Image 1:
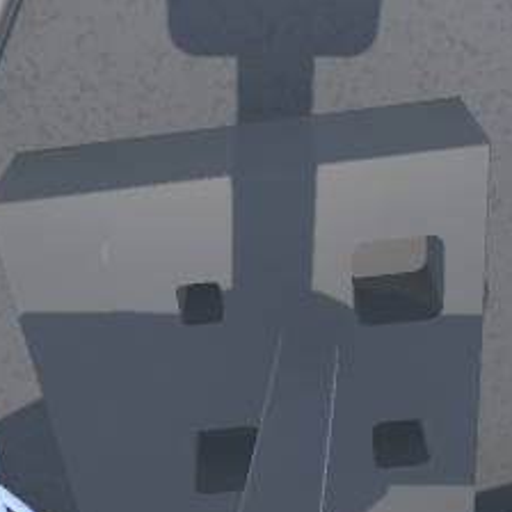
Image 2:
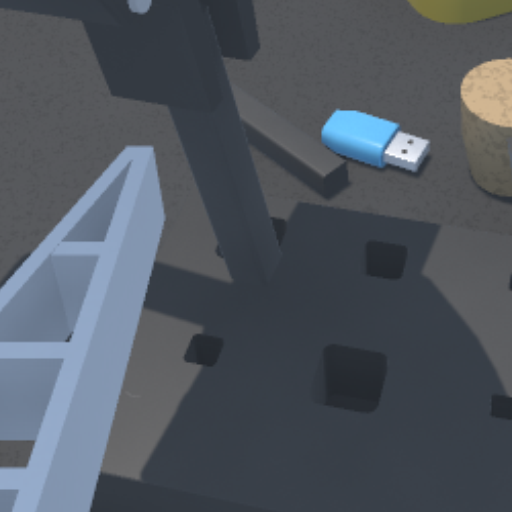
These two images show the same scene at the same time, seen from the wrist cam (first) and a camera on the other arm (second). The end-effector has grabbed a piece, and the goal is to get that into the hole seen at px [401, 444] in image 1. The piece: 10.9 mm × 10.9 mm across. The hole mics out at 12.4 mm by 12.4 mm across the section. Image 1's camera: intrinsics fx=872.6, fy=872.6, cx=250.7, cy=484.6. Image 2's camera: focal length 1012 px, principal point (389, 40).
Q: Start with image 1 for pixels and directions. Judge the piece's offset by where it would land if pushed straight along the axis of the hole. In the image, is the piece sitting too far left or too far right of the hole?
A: Left
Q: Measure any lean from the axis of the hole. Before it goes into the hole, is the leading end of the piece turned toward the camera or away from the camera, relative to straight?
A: away
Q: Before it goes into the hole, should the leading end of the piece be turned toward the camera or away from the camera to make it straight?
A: toward
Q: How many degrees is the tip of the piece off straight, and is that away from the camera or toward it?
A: 5°, away from the camera
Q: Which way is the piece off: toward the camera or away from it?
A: Toward the camera, 31.5 mm.
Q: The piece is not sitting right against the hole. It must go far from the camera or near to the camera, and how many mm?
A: Far from the camera, by 31.5 mm.
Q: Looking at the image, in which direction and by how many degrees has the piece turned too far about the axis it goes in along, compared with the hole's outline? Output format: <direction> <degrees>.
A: clockwise 7
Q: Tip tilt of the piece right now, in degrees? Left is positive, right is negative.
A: -6°
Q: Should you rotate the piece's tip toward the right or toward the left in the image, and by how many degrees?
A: Toward the left, 6°
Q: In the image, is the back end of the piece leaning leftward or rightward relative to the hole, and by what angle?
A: Leftward, 6°
